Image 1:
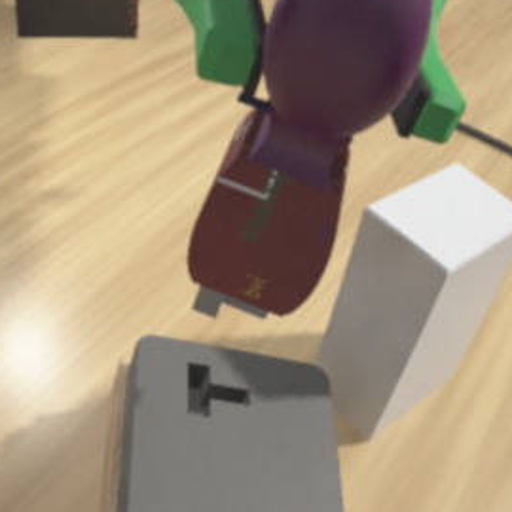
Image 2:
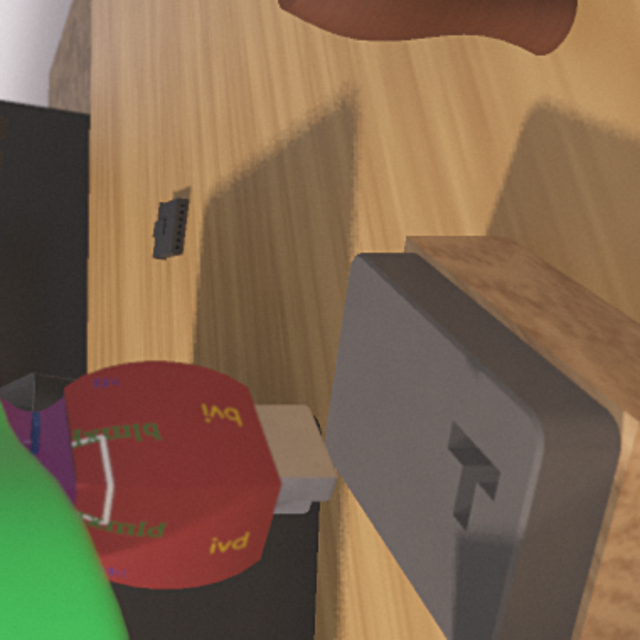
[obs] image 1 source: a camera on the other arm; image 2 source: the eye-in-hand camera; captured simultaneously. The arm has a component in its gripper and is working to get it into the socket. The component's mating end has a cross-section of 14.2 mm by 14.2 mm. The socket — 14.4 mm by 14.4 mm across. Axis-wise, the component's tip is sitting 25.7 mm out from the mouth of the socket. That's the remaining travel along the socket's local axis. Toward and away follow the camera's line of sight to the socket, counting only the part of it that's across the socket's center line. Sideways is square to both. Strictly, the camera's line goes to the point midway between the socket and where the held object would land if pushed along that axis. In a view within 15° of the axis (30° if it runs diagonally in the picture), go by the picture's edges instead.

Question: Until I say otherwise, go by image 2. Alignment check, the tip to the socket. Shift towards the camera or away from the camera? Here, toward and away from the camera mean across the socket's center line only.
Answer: Away
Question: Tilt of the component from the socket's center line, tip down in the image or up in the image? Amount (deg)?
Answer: 0.0°
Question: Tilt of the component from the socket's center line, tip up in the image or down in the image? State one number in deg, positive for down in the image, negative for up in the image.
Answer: 0.0
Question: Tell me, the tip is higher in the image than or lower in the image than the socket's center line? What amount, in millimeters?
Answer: Higher, 1.9 mm
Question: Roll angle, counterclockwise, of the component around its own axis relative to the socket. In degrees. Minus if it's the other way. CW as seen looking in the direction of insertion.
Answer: -15.2
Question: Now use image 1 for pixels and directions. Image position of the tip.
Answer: (233, 300)
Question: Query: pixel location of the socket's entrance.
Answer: (219, 392)
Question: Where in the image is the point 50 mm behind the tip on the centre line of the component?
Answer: (322, 85)
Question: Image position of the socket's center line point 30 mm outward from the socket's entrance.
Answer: (262, 300)
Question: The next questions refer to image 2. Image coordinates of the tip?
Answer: (313, 471)
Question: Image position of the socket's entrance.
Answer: (467, 484)
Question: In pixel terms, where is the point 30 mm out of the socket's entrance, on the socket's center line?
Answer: (275, 484)
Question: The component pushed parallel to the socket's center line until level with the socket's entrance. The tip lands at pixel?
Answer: (482, 471)
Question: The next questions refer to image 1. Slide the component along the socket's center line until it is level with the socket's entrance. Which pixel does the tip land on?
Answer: (199, 378)
